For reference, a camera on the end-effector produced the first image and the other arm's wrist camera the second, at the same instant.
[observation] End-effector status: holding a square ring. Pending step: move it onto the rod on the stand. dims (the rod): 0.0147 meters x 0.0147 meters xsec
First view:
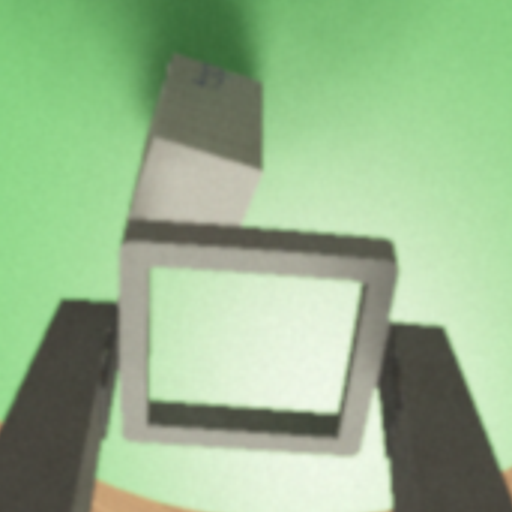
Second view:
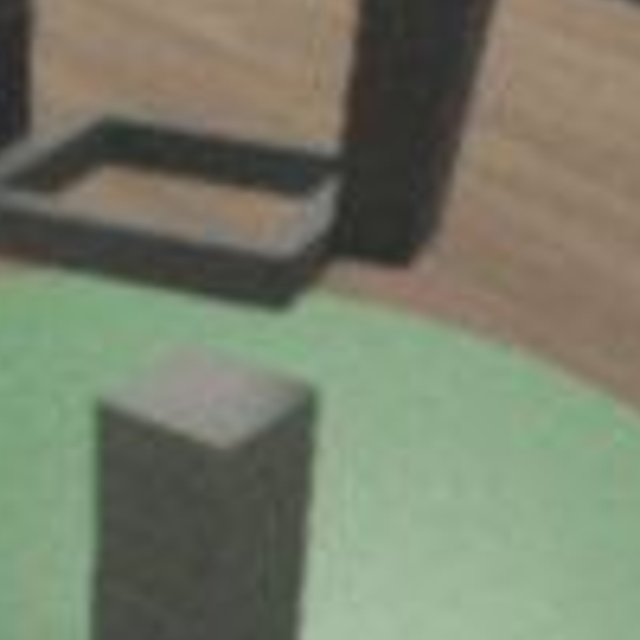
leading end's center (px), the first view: (251, 332)
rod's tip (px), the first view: (191, 202)
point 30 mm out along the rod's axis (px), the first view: (175, 333)
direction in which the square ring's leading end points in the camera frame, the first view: [0.06, -0.70, 0.71]
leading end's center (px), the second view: (176, 226)
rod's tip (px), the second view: (207, 391)
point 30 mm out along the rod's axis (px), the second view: (221, 68)
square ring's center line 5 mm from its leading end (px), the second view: (179, 175)
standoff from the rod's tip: 9.0 mm
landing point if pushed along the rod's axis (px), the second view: (173, 312)
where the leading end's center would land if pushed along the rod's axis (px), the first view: (251, 294)

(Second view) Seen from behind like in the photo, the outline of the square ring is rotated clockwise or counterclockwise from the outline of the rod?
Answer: counterclockwise

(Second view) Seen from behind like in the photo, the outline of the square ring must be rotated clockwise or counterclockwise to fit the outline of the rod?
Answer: clockwise

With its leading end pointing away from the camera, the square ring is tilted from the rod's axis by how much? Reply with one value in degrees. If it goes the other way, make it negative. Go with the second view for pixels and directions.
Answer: -4

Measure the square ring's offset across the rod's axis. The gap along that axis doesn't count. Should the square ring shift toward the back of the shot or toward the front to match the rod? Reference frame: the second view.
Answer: Toward the front

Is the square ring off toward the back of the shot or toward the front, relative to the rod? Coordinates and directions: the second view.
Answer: Toward the back

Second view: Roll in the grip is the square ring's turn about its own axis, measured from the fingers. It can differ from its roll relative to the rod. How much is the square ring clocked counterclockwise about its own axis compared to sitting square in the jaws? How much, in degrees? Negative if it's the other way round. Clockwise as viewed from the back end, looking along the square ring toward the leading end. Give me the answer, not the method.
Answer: 0

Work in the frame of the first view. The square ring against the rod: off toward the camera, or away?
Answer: away
